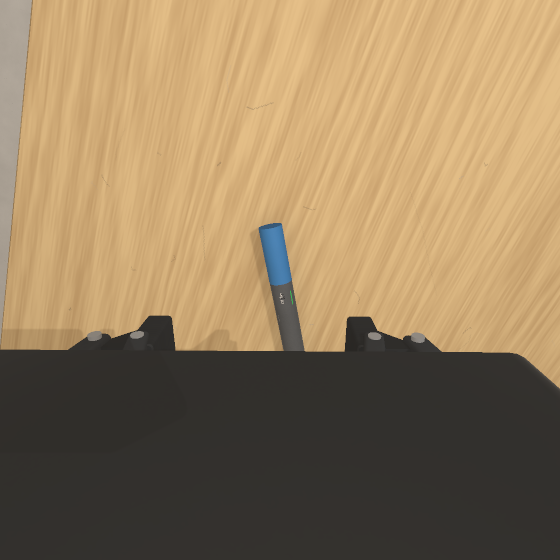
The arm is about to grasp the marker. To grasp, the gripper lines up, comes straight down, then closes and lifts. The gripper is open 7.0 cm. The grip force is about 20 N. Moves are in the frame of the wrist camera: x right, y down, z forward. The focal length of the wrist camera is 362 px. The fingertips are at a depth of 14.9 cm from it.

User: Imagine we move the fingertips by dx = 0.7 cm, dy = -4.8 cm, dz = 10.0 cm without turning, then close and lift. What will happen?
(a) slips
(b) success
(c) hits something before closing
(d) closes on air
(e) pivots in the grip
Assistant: b
